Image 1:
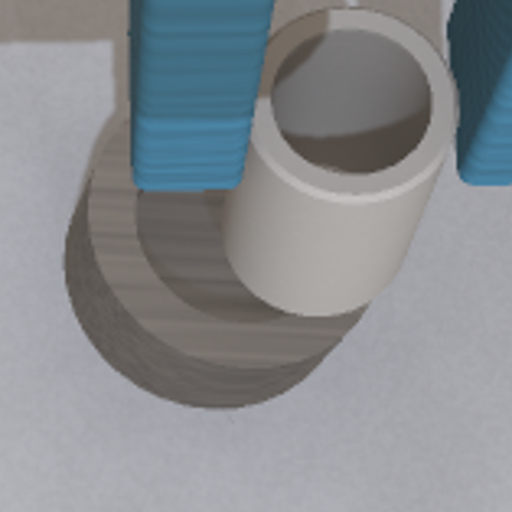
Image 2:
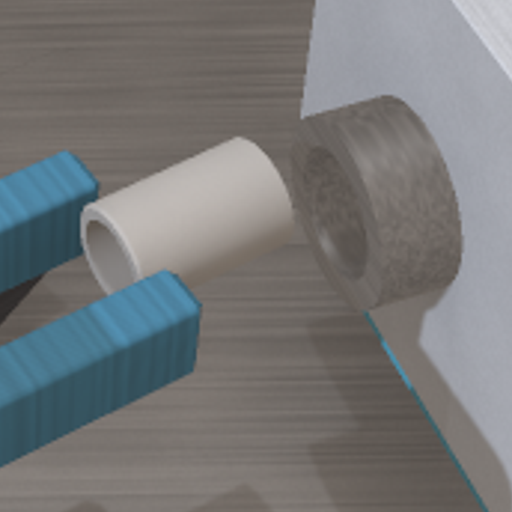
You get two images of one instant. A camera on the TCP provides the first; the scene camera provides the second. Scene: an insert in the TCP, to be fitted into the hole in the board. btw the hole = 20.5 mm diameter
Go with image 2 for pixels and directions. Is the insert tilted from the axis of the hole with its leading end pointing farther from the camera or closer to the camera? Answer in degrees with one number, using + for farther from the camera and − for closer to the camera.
7
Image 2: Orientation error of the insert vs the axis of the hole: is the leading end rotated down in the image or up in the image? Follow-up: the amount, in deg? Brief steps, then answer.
Leading end at [258, 191]
20 mm back along its center line: [143, 245]
If it were straight, that would be at [130, 227]
The difference has a component of 20.8 px down in the image
At about 7.0 px/mm, that's 20.8 / 7.0 = 3.0 mm
Its back end leans asin(3.0 / 20) = 9° that way, so its leading end points up in the image
Answer: 9° up
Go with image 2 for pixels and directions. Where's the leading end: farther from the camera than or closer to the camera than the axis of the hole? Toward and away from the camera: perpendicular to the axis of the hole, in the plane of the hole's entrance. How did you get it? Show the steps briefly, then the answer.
Image 2: leading end at [258, 191], hole at [334, 213]
Image 1: leading end at [315, 228], hole at [239, 222]
Let g be the gap along the axis, d the offset away from image 2's camera, and s the offset downward in image 2
s ≈ -6.1 mm
In image 2 it looks 9.6 mm out along the axis: 0.94 g + 0.35 d = 9.6
In image 1 it looks 3.4 mm out along the axis: 0.47 g + 0.88 d + 0.06 s = 3.4
Solving: g = 10.8 mm, d = -1.5 mm
Answer: Closer
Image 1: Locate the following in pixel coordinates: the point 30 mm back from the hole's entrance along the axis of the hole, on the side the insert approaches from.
[336, 77]
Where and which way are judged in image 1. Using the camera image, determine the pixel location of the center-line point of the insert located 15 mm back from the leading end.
[335, 158]
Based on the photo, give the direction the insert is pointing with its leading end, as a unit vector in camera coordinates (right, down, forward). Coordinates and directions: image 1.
[0.01, 0.28, 0.96]
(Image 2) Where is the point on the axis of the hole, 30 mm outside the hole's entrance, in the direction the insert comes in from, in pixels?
[145, 267]
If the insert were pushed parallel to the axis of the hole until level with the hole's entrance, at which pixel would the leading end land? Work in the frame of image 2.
[326, 172]
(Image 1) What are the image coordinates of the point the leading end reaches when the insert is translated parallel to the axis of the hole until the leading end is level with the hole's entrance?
[281, 272]
